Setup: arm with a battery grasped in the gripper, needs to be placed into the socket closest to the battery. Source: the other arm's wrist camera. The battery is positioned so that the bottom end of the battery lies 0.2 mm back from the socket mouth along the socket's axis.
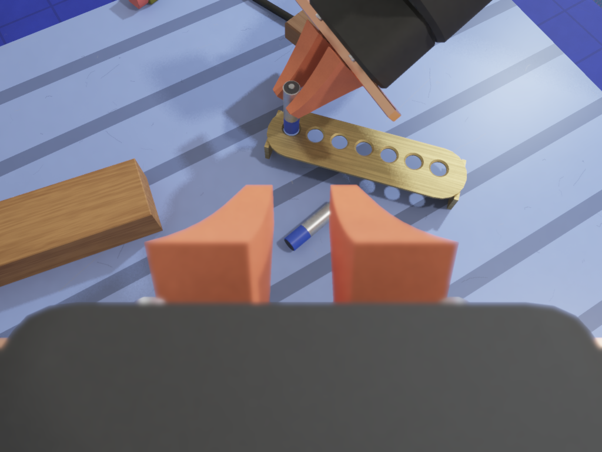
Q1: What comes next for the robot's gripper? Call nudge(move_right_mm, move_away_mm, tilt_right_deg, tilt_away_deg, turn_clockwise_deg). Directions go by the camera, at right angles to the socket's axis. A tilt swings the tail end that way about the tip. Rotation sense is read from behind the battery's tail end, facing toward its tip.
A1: nudge(0.0, 0.0, 0, 0, 0)

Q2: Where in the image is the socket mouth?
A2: (291, 128)

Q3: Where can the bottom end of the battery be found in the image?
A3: (291, 128)

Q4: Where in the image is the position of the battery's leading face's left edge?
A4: (284, 128)

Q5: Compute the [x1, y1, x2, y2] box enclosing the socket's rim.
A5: [283, 121, 299, 135]

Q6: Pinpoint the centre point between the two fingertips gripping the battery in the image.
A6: (284, 104)

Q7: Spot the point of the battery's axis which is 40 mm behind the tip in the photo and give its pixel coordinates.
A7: (291, 91)

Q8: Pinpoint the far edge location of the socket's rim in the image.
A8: (291, 121)

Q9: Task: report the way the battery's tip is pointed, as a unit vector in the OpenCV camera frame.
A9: [-0.02, 0.37, 0.93]

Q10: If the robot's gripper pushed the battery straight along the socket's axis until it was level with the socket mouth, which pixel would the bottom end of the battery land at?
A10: (291, 128)
